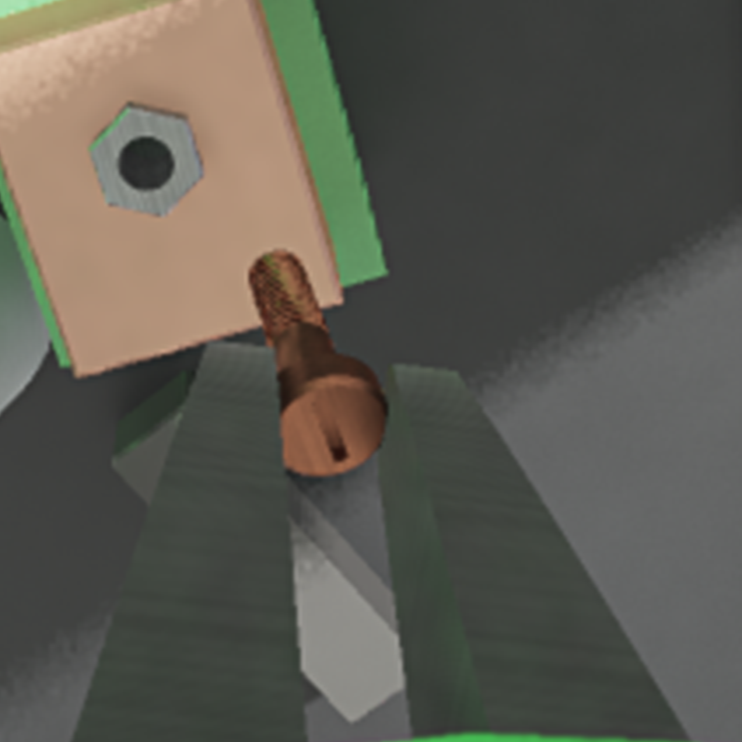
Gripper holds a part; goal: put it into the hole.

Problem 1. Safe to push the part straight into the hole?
Not yet. Tilt the part's tail end 11° to the left and 15° toward the viewer, pivoting on its tip. Move the part 14.7 mm to the left. Then guide it straight in.
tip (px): [275, 273]
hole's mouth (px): [146, 164]
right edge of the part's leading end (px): [303, 271]
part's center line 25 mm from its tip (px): [328, 425]
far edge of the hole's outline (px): [145, 191]
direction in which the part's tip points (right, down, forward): [-0.18, -0.58, 0.79]
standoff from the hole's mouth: 40.0 mm
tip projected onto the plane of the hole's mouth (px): [268, 168]
